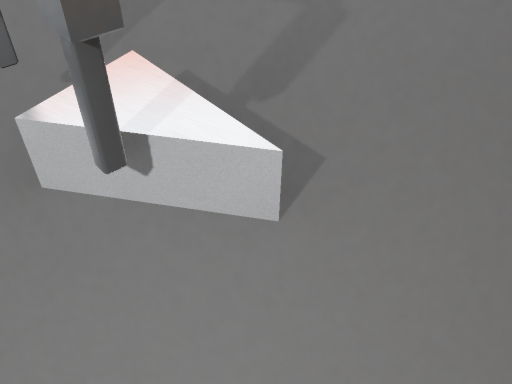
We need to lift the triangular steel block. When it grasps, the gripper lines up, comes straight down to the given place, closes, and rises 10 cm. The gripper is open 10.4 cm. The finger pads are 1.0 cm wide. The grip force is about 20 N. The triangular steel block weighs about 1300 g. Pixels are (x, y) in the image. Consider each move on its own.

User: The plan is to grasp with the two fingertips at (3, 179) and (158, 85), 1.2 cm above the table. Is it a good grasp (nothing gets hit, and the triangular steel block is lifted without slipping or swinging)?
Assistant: No

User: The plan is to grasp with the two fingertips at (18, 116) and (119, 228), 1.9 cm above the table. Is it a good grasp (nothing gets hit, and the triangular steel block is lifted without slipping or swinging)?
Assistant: No.
